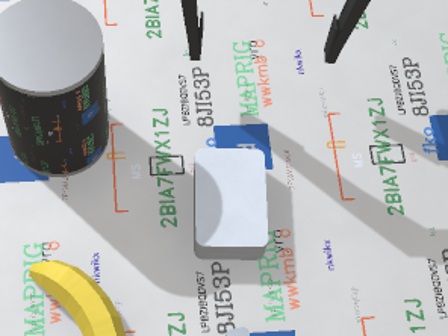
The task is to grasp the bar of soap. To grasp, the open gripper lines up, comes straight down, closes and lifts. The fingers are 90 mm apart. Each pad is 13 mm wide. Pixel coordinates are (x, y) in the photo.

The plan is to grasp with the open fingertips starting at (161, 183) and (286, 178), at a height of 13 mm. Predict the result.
It's held firmly, and lifts cleanly.
